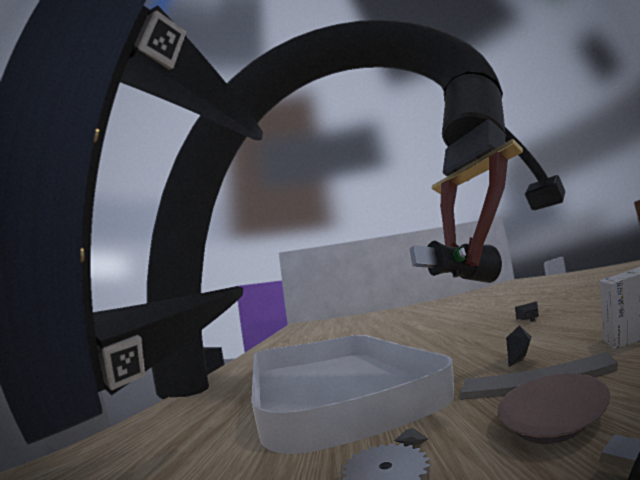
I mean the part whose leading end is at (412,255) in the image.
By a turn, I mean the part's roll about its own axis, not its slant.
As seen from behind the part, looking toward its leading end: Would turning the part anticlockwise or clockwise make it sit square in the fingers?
anticlockwise

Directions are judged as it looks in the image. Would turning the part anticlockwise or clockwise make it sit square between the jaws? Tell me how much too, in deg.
18° clockwise

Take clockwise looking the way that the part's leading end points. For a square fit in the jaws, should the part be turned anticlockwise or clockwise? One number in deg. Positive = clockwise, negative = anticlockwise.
-18
